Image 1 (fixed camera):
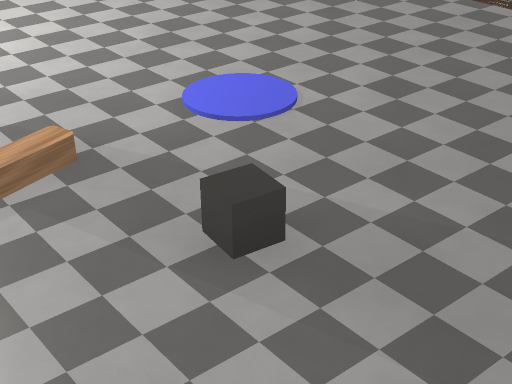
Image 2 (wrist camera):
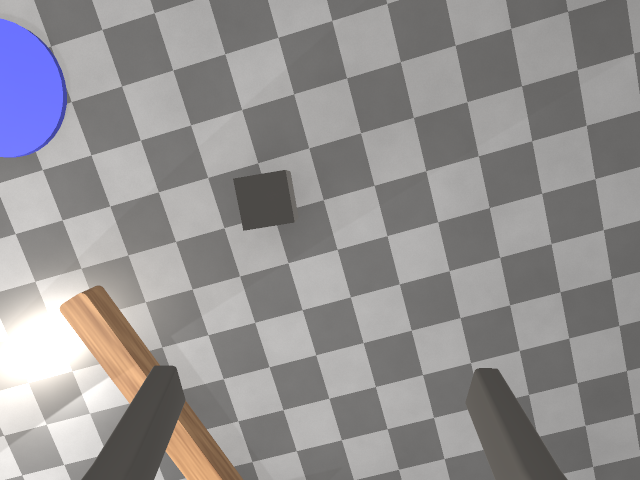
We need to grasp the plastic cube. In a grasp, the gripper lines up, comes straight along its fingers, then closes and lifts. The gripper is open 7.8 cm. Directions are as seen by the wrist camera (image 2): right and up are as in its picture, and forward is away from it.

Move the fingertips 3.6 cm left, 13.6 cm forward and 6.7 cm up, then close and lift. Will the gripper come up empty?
No.

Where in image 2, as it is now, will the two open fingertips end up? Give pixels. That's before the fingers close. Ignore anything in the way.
(206, 197) and (326, 197)
